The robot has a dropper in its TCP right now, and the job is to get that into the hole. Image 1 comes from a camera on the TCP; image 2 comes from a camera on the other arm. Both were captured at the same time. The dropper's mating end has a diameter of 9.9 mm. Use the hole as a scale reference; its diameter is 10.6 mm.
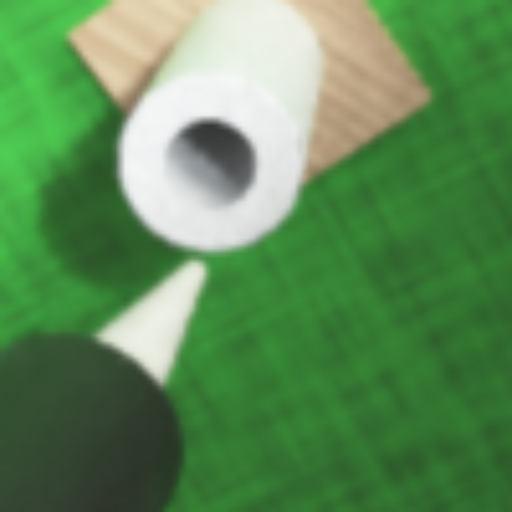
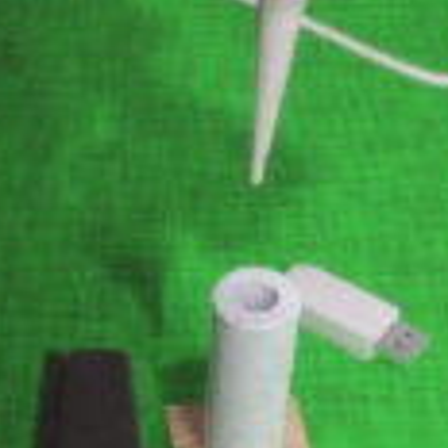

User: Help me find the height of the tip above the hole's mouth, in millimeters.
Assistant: 34 mm

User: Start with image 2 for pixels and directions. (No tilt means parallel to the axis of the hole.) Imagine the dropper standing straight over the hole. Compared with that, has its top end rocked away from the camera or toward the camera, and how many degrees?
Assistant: Away from the camera, 6 degrees.

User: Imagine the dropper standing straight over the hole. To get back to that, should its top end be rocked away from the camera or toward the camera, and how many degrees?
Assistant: Toward the camera, 6 degrees.

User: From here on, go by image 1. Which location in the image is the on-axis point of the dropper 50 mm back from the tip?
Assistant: (51,469)

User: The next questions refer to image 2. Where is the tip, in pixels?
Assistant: (255,180)

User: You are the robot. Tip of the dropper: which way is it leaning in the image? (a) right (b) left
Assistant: b

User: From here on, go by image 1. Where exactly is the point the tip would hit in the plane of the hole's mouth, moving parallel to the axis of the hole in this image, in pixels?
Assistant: (224,184)

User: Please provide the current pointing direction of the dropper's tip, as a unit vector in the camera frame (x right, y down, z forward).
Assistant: [0.17, -0.44, 0.88]

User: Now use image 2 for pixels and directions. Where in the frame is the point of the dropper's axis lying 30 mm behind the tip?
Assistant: (274,45)

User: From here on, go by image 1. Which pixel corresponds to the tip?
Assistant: (194,271)

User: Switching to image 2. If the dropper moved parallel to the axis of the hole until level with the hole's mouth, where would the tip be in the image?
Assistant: (244,297)

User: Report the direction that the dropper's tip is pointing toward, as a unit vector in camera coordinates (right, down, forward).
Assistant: [-0.04, 0.72, 0.70]

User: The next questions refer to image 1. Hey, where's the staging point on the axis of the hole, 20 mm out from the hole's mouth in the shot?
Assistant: (192,209)

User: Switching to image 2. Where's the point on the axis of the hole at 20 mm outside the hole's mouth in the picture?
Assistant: (263,231)

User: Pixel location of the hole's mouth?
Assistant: (256,296)

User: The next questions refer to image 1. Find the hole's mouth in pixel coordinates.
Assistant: (210,163)

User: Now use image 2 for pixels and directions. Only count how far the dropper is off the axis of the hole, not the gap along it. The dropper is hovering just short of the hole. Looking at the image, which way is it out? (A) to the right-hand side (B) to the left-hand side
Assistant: B
